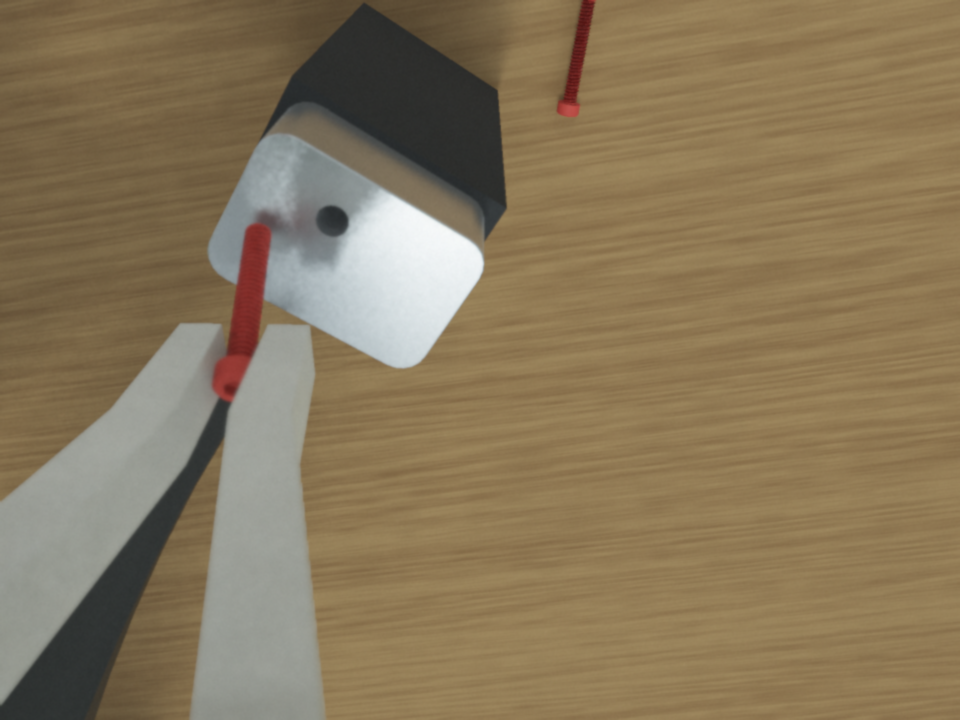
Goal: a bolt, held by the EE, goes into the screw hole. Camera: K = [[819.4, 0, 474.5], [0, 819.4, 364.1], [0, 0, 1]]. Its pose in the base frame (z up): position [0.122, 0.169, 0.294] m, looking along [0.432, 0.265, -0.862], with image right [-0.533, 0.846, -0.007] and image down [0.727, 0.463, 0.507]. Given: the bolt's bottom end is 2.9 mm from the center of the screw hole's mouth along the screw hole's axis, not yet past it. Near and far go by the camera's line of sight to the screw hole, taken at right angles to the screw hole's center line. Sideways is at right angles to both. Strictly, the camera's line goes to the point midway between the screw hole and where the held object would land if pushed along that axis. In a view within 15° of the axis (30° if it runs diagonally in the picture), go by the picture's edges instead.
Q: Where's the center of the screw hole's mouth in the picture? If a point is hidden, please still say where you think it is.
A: [332, 221]
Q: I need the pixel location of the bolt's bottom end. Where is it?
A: [258, 232]
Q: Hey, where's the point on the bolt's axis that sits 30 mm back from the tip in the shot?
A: [241, 353]
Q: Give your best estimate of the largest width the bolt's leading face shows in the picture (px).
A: 26 px
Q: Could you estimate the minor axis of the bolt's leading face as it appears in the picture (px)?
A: 19 px
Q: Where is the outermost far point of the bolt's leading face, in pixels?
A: [253, 240]
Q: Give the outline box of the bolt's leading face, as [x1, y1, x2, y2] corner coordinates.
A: [245, 222, 271, 241]
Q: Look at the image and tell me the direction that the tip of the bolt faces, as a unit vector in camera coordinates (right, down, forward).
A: [-0.07, -0.77, 0.63]
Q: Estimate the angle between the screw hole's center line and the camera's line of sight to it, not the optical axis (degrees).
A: 23 deg
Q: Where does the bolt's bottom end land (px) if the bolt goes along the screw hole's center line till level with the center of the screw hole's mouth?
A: [262, 226]
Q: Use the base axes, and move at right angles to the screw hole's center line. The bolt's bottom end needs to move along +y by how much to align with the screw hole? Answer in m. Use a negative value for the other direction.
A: 0.011
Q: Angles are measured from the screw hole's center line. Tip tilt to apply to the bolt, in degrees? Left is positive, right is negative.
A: -15°
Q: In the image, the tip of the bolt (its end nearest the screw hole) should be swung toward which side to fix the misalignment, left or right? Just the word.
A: right
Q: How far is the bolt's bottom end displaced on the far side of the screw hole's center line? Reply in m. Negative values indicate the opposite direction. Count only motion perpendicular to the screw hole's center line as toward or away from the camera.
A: 0.008
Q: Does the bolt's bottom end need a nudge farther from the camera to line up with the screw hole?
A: no
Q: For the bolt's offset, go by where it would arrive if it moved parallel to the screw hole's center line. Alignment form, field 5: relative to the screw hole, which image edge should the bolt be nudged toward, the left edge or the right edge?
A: Right edge
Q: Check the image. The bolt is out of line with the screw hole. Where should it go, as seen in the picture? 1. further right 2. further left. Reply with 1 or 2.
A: 1
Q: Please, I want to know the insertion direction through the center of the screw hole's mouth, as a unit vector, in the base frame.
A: [0.00, 0.00, -1.00]
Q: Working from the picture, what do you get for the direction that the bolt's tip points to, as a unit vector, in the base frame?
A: [-0.25, -0.25, -0.93]
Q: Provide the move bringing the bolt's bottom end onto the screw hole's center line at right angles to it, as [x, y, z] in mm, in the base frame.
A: [-8.2, 10.9, 0.0]
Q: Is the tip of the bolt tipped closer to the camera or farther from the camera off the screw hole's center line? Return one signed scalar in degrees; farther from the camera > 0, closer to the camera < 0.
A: -15
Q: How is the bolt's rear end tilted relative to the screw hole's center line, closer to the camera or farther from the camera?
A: farther
